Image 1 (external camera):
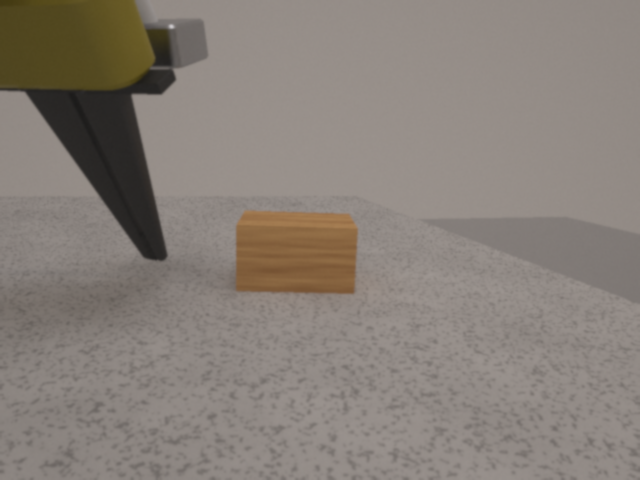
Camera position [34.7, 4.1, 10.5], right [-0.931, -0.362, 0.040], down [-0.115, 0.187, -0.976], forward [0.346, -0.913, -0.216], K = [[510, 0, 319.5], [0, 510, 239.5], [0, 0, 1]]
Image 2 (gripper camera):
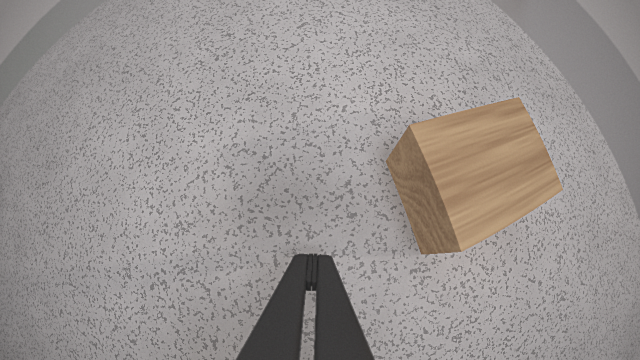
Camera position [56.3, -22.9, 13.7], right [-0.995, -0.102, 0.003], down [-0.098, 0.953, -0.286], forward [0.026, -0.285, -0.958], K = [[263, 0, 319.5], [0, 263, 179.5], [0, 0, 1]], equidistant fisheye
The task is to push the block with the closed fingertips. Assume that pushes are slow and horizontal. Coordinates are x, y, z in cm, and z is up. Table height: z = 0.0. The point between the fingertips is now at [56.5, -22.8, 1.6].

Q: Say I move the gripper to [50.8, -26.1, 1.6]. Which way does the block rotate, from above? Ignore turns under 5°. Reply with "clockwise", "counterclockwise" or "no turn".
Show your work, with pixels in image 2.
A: The push goes from [313, 257] to [434, 199].
In image 2, it goes mostly right.
The center of mass is at [477, 174]. Projected to the push's height, it's at [471, 178].
The push's line passes through the center of mass.
Pushing right, through the center of mass, slides it with almost no turn.
Answer: no turn

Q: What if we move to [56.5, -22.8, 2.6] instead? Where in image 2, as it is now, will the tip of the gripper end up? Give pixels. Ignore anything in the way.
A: [312, 258]

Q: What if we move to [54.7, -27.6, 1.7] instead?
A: [361, 162]
